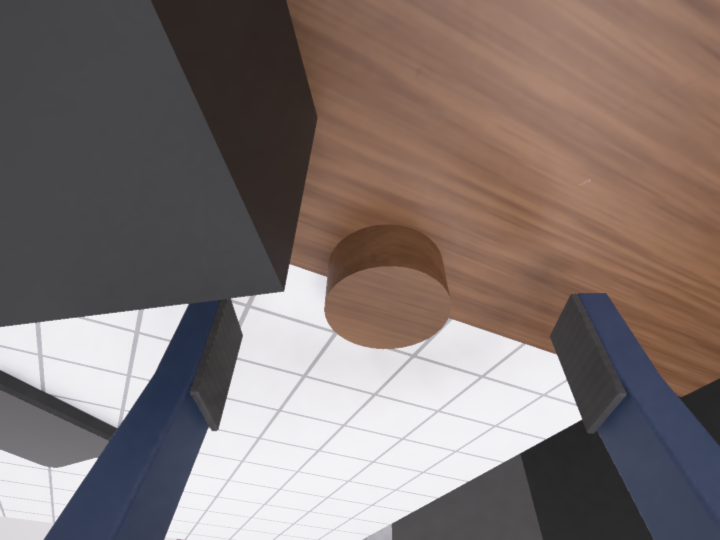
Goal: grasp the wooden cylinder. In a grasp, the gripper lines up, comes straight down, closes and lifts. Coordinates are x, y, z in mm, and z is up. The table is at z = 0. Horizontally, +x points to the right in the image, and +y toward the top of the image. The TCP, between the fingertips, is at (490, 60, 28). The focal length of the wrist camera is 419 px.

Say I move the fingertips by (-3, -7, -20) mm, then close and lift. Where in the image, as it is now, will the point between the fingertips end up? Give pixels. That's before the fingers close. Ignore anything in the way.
(385, 285)

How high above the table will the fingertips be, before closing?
8 mm

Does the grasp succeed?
Yes

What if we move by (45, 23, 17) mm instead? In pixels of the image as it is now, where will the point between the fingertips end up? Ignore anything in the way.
(585, 309)

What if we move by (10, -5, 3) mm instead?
(427, 331)

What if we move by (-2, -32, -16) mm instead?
(386, 336)
